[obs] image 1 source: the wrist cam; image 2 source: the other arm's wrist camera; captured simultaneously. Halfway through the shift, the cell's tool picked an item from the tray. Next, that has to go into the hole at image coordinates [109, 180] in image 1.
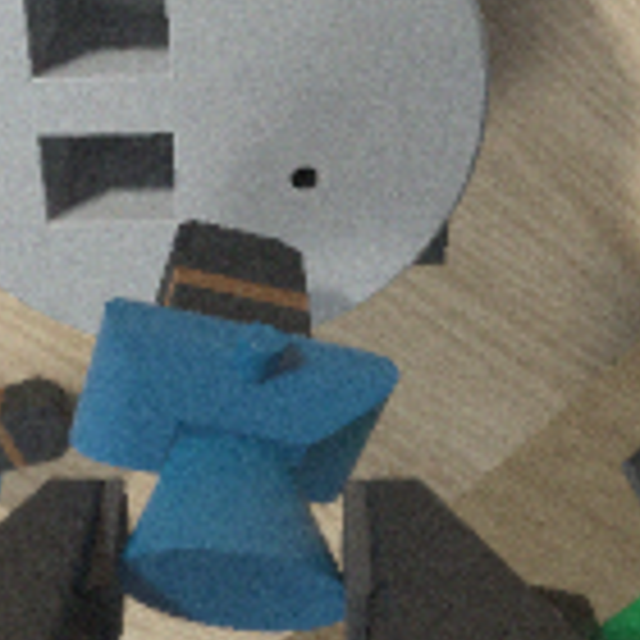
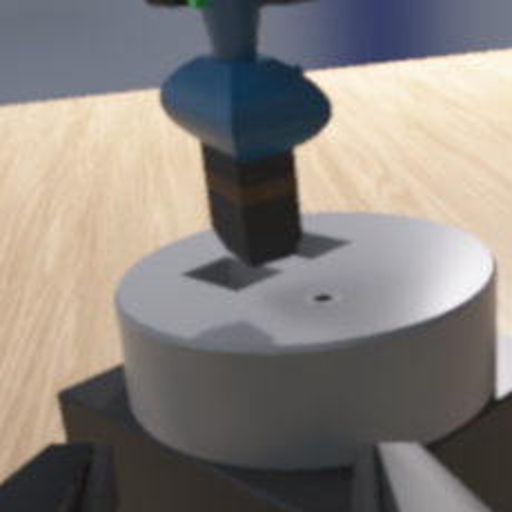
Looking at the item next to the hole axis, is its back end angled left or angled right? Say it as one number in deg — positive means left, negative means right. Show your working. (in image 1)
Leading end at (227, 254)
50 mm back along its center line: (233, 508)
If it were straight, that would be at (217, 493)
The difference has a component of 19.2 px right
At about 8.92 px/mm, that's 19.2 / 8.92 = 2.2 mm
Its back end leans asin(2.2 / 50) = 3° that way, so its leading end points left
=> -3
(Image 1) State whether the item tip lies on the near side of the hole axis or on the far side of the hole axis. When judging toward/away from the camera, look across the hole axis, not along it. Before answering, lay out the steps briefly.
Image 1: leading end at (227, 254), hole at (109, 180)
Image 2: leading end at (258, 253), hole at (231, 272)
Let g be the gap along the axis, d the offset away from image 1's camera, and s the offset to the right in image 1
s ≈ 19.0 mm
In image 1 it looks 6.5 mm out along the axis: 0.49 g + 0.87 d - 0.1 s = 6.5
In image 2 it looks 3.4 mm out along the axis: 0.94 g - 0.17 d - 0.29 s = 3.4
Solving: g = 10.2 mm, d = 3.9 mm
=> Far side
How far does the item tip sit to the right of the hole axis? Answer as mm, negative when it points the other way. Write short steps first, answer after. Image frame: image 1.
Leading end at (227, 254), hole at (109, 180)
Gap along the axis ≈ 10.3 mm
Pushed straight in, it lands at (229, 219)
Its miss has a component of 124.9 px right
Scale that way ≈ 6.57 px/mm
Offset = 124.9 / 6.57 = 19.0 mm
=> 19.0
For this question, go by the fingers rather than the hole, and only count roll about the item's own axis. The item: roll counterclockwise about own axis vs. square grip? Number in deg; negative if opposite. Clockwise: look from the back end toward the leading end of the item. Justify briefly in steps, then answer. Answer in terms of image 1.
Across its leading end, its midline runs from (185, 244) to (269, 264)
Square in the fingers, that would run from (184, 255) to (271, 253)
So it's rolled about 17° clockwise
=> -17
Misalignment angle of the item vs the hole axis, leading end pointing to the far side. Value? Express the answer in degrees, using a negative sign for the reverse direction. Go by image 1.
-3
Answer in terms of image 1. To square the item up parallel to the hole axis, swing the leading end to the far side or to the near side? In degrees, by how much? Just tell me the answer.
Far side, 3°
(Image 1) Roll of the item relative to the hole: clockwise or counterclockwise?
Clockwise
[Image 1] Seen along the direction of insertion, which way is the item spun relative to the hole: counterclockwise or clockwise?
It's spun clockwise.
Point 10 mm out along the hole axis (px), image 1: (101, 212)
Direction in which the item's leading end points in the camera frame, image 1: [-0.04, -0.62, 0.79]
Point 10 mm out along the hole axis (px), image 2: (227, 232)
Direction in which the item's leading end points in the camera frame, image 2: [0.10, 0.89, 0.44]
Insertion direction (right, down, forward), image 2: [0.09, 0.92, 0.38]
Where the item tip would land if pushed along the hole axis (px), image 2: (263, 297)
